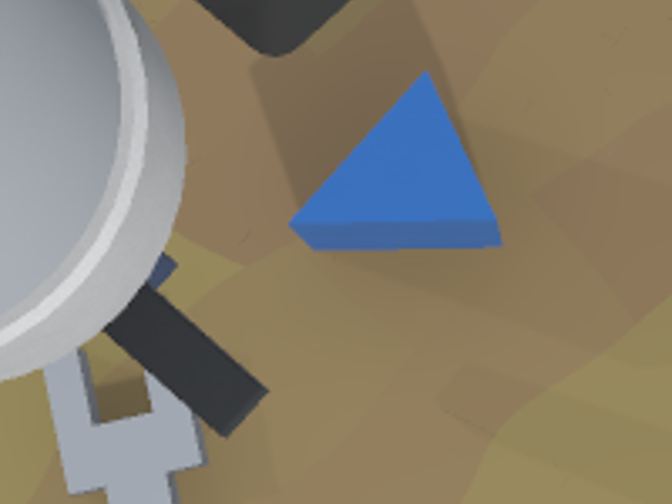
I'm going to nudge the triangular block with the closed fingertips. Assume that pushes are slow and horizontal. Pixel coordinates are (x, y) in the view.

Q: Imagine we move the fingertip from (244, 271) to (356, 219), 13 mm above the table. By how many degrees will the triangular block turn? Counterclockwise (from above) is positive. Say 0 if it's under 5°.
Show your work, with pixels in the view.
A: In the view, it goes mostly right.
The center of mass is at (411, 187). Projected to the push's height, it's at (413, 192).
The push's line passes through the center of mass.
Pushing right, through the center of mass, slides it with almost no turn.
Answer: 0
